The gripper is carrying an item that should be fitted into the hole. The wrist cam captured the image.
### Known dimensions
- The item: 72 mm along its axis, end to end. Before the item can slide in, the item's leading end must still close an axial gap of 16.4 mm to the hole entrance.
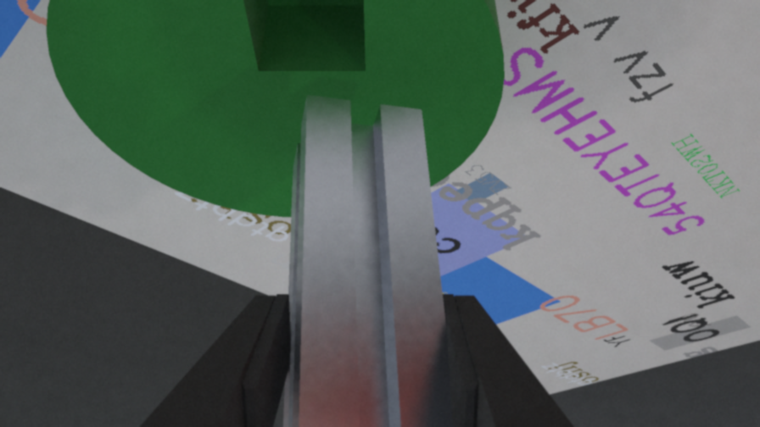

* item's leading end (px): (354, 140)
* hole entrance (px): (306, 28)
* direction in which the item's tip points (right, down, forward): [-0.05, -0.83, 0.56]
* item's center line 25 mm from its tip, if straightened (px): (350, 258)
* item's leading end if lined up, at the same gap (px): (300, 93)
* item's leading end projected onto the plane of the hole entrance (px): (356, 76)
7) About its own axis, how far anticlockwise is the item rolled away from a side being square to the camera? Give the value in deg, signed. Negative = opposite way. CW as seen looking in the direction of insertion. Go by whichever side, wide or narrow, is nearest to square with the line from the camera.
-12
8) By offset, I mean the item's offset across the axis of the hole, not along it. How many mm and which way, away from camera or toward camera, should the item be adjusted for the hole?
11.0 mm toward the camera.
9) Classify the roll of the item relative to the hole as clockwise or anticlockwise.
clockwise
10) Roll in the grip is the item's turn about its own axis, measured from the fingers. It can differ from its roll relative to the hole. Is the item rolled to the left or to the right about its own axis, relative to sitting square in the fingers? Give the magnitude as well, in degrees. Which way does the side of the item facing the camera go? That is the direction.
13° right
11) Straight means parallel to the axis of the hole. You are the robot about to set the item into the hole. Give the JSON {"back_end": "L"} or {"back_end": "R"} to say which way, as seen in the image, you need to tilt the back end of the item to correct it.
{"back_end": "L"}
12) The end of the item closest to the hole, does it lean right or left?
It leans left.
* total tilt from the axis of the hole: 3°
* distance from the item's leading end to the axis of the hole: 14.8 mm
